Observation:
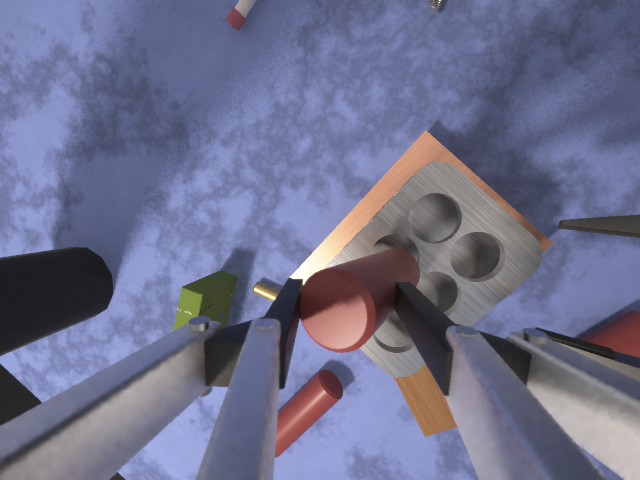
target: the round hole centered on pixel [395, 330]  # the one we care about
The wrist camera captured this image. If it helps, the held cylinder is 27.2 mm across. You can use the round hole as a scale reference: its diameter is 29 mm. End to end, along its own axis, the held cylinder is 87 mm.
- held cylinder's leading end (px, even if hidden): [396, 271]
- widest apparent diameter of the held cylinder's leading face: 41 px
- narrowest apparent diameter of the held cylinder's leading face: 38 px
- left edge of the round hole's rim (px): [372, 333]
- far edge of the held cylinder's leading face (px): [399, 291]
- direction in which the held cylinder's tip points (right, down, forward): [0.46, -0.05, 0.88]
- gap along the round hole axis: 6.4 mm
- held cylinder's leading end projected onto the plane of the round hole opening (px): [395, 269]
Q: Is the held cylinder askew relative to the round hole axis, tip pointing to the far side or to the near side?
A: far side
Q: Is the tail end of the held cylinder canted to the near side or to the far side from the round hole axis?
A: near side
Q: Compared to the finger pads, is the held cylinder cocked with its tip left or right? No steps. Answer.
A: right
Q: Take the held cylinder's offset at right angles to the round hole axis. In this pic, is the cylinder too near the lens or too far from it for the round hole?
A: Too near
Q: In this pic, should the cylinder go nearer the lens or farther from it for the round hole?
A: Farther
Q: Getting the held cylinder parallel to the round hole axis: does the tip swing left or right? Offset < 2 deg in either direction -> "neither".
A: left
